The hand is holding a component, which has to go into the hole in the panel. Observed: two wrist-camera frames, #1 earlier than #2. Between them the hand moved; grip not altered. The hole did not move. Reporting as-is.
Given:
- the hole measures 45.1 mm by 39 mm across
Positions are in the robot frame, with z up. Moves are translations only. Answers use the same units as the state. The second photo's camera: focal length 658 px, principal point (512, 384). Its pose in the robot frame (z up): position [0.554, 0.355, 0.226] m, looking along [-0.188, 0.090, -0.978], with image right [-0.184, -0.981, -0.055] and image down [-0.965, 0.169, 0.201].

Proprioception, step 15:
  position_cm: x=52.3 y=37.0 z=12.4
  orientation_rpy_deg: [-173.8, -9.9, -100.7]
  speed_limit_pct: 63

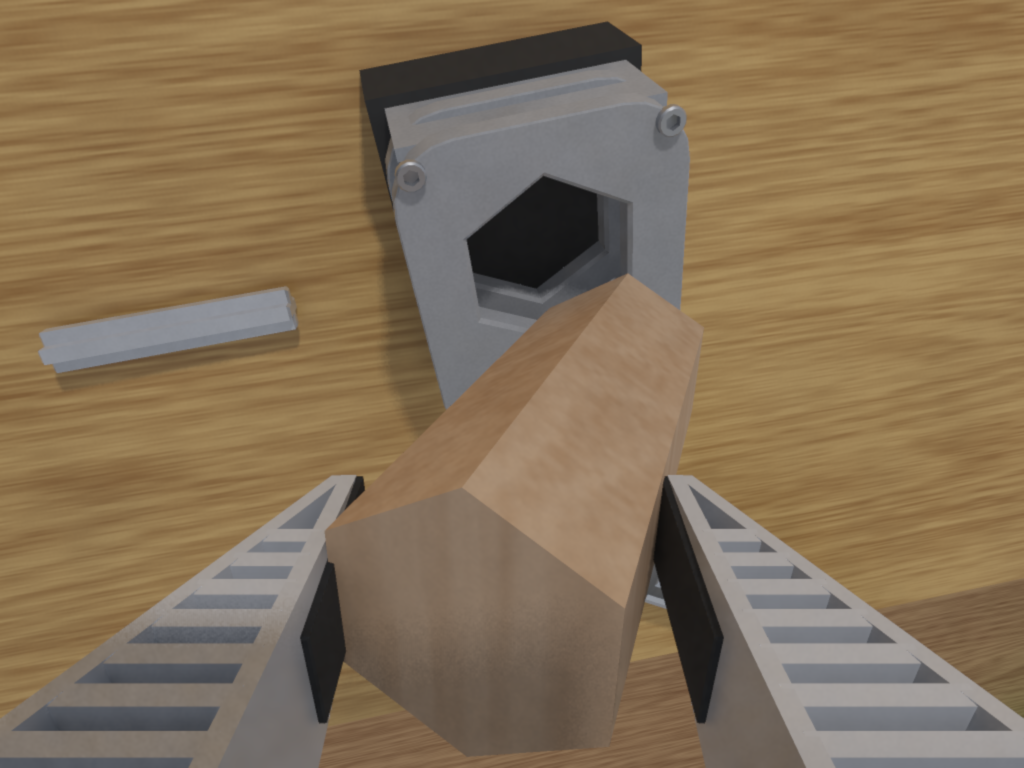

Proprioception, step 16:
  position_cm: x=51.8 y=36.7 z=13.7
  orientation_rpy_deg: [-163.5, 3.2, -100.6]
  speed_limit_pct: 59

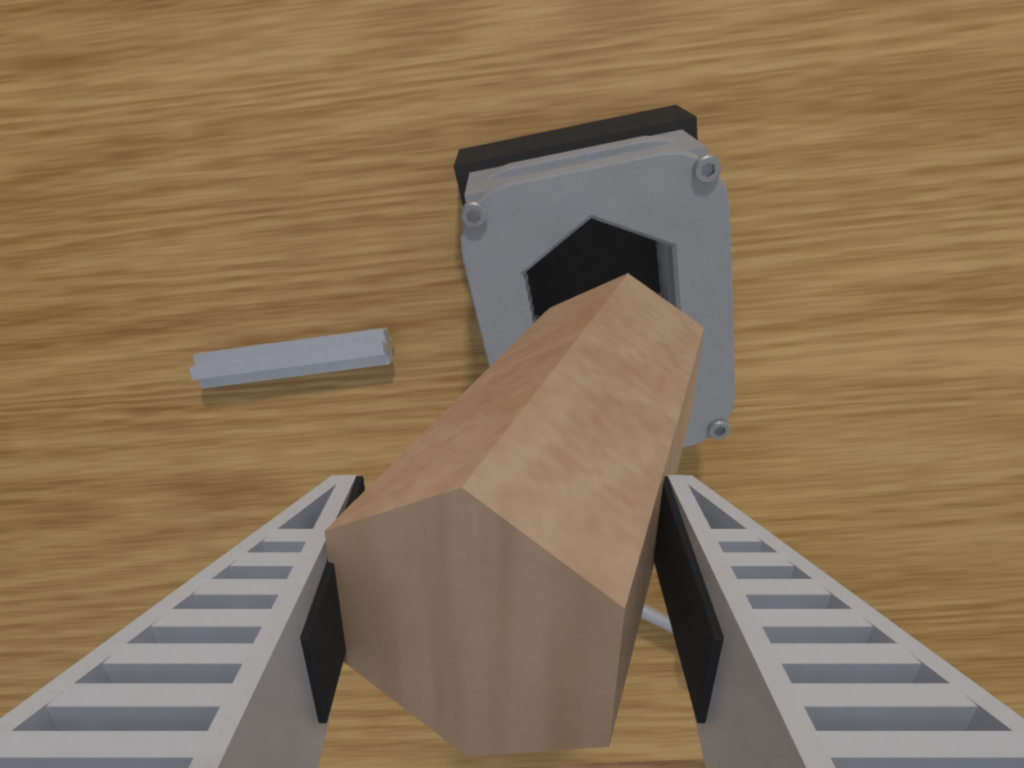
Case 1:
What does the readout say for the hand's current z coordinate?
13.7 cm

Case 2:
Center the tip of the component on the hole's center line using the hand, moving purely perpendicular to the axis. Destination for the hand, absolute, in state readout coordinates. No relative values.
x=51.9 y=36.7 z=13.7

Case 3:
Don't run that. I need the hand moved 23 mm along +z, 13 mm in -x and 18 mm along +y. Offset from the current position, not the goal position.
x=-1.3 y=1.8 z=2.3
